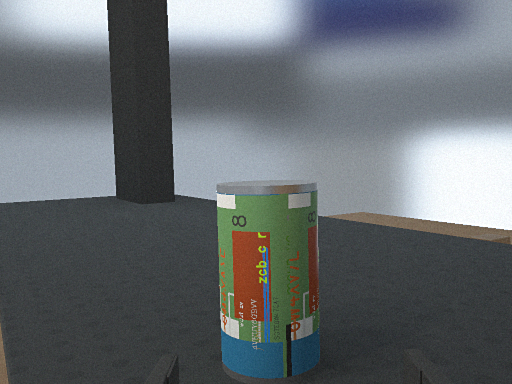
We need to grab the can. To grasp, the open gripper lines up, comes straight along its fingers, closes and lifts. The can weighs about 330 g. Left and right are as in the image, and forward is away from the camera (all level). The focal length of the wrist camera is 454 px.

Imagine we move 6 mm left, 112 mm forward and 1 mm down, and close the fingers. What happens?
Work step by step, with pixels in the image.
Open fingertips: (200, 288) and (333, 285)
Their height above the table: 60 mm
Way in: clear.
The fingers overlap it by 5 mm from their tips.
They meet a corner or a slope.
That's too steep for friction to hold.
Answer: It slips out as the fingers close.

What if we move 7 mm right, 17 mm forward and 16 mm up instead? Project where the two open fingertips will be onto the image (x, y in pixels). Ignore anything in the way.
(201, 314) and (405, 309)

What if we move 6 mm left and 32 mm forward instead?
(177, 339) and (365, 335)

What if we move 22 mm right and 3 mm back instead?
(239, 377) and (468, 372)

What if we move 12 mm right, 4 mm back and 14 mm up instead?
(208, 342) and (440, 336)

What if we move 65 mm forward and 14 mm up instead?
(200, 285) and (361, 282)
